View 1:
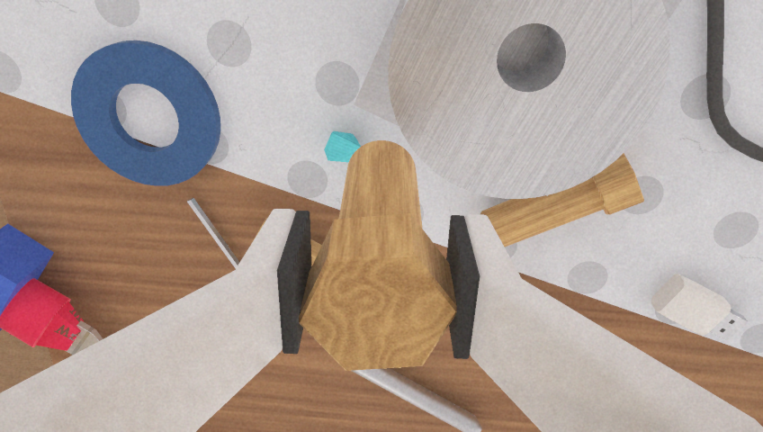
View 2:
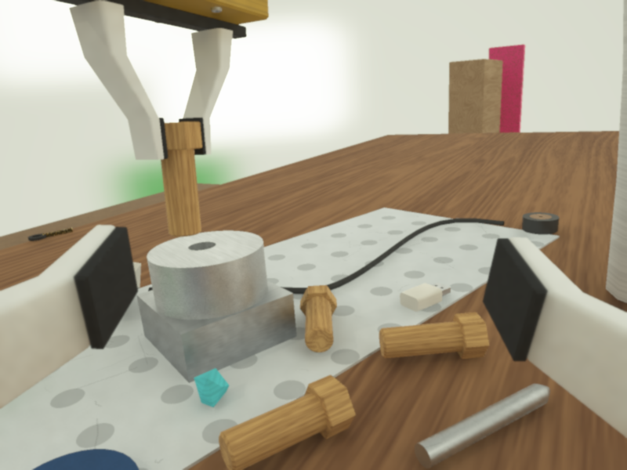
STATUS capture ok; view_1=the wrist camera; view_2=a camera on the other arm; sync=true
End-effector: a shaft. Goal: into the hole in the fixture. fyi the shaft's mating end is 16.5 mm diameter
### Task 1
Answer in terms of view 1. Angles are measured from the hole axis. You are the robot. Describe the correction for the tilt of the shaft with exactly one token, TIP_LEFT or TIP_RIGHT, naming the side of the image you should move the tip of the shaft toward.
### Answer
TIP_RIGHT
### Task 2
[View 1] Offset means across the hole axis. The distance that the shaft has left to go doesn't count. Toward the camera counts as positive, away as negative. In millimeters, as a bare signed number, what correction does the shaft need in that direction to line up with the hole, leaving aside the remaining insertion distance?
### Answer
16.1
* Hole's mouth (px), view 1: [531, 58]
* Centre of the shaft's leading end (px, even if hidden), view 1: [381, 171]
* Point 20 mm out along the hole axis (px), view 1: [545, 78]
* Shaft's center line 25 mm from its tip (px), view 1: [380, 220]
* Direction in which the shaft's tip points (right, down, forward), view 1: [0.01, -0.46, 0.89]
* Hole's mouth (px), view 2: [202, 246]
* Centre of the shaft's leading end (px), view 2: [185, 233]
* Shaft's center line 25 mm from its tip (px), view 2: [180, 185]
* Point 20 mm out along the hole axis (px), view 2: [197, 214]
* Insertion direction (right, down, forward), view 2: [0.07, 0.95, 0.29]
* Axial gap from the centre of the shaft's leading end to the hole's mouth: 20.4 mm
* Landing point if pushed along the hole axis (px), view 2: [191, 270]
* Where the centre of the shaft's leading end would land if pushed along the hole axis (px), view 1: [387, 141]
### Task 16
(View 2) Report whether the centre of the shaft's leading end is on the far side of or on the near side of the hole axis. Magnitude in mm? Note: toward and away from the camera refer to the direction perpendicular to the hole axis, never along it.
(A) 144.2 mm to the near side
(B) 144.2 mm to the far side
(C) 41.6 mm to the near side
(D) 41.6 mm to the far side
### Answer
C
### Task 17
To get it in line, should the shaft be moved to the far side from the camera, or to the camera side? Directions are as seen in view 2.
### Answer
To the far side from the camera, 41.6 mm.
